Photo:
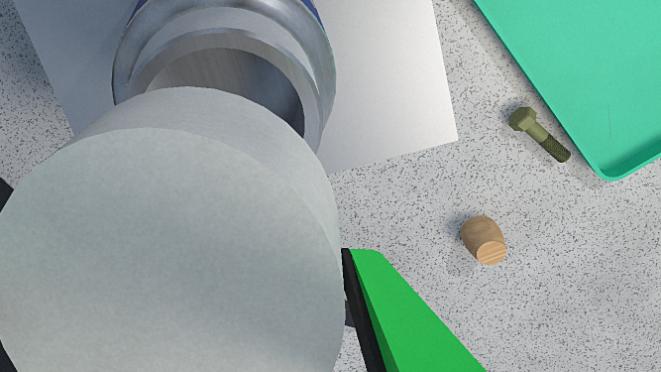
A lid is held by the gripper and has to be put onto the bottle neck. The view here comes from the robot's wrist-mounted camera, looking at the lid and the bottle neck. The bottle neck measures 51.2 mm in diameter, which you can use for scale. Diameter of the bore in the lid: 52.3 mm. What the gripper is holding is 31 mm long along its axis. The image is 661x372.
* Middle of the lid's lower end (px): (192, 227)
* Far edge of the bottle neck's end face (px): (213, 211)
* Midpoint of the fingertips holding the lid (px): (173, 253)
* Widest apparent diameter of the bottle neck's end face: 195 px
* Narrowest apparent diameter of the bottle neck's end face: 177 px
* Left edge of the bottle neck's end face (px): (123, 120)
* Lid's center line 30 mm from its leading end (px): (159, 301)
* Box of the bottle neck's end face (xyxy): [123, 33, 318, 211]
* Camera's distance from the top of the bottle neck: 17.3 cm
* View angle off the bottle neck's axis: 24.6°
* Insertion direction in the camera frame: [0.07, -0.45, 0.89]
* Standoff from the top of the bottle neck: 43.4 mm
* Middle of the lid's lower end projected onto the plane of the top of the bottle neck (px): (202, 134)
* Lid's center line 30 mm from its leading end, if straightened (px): (181, 331)
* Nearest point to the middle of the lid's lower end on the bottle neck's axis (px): (216, 220)
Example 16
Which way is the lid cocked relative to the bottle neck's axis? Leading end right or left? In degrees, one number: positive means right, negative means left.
7.2
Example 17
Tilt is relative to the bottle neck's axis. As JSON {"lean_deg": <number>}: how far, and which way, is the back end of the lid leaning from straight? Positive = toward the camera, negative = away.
{"lean_deg": 9.6}
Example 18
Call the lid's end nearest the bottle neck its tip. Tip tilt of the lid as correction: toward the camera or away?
As correction, the tip should be tilted 9.6° toward the camera.
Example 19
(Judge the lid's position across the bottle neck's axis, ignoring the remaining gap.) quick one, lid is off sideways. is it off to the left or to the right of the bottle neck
to the left
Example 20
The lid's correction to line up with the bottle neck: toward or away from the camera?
Toward
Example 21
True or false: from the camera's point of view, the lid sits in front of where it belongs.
False
